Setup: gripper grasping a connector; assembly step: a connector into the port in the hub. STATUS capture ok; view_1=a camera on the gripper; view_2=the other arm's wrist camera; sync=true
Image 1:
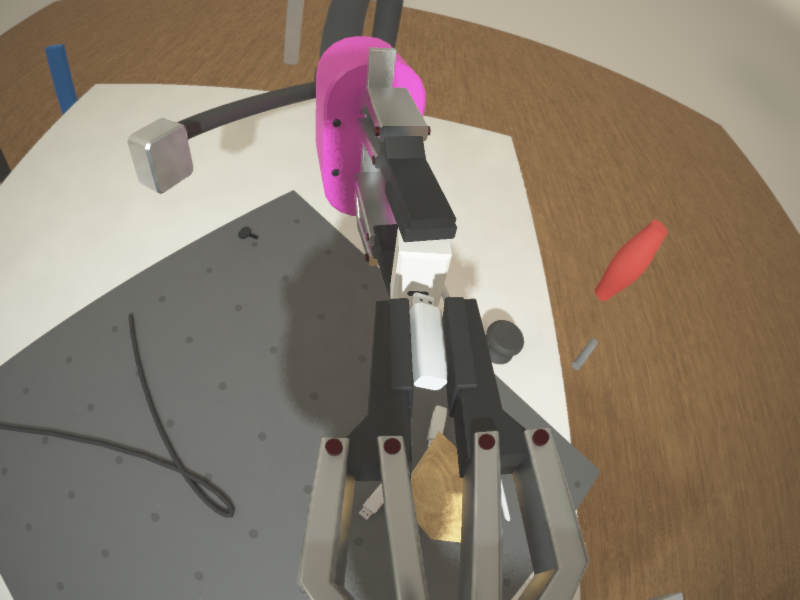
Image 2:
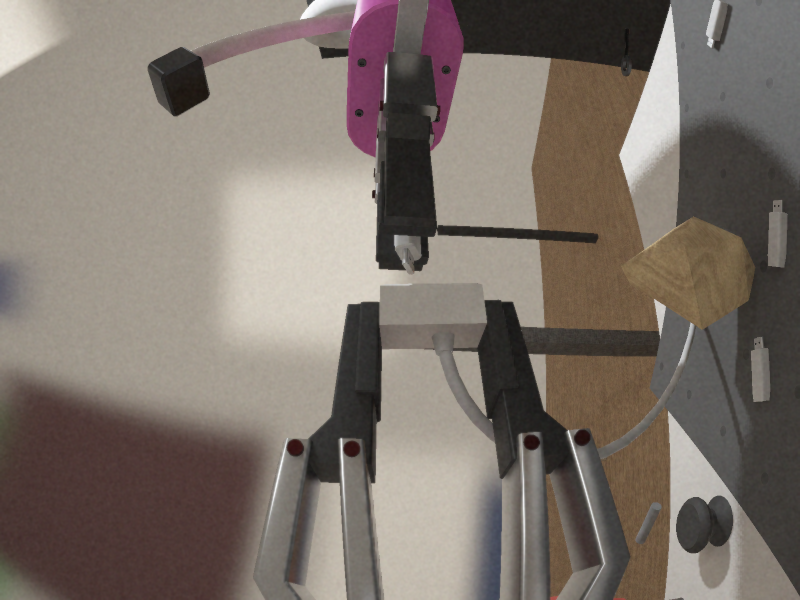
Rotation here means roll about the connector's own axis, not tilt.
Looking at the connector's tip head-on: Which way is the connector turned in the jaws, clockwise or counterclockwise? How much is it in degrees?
Counterclockwise, 25°
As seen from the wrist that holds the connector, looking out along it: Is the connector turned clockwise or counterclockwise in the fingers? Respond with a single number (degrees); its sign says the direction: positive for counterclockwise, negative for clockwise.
-25
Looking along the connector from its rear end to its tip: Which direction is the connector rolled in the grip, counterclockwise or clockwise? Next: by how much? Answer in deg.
Clockwise, 25°
